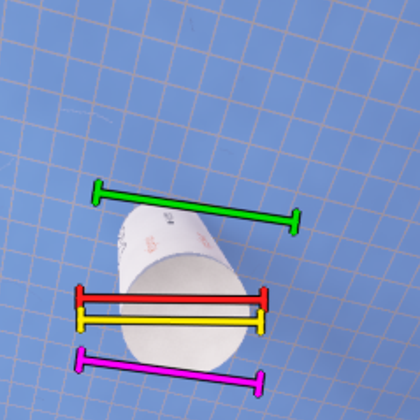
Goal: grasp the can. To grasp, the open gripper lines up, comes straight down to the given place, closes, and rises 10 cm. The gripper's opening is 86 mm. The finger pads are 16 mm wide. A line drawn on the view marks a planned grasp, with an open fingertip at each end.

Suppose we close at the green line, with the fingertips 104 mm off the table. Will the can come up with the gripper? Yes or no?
No
